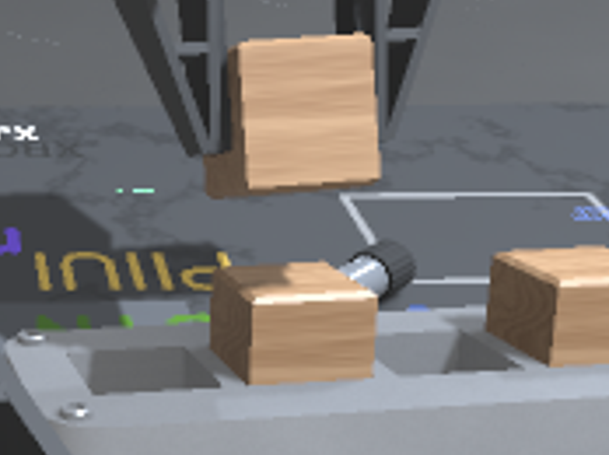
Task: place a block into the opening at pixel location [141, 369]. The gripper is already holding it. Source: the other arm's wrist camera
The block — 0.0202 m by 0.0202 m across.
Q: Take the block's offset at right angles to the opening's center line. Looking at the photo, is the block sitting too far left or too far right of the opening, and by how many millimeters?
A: Too far right, 22 mm
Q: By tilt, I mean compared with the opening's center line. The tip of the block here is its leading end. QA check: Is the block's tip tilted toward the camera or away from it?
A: The tip is tilted 13° toward the camera.
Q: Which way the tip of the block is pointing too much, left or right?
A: It points too much to the right.
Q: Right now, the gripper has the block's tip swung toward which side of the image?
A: Right
